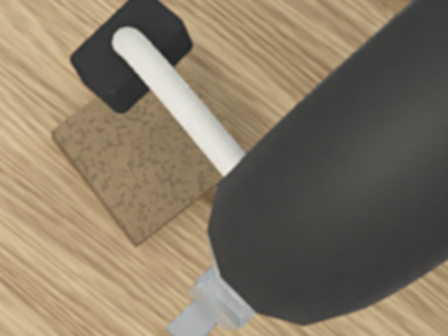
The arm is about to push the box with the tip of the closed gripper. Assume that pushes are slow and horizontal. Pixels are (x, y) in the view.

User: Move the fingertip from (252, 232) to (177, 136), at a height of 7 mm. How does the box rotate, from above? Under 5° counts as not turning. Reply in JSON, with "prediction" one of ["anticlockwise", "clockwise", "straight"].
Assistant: {"prediction": "anticlockwise"}
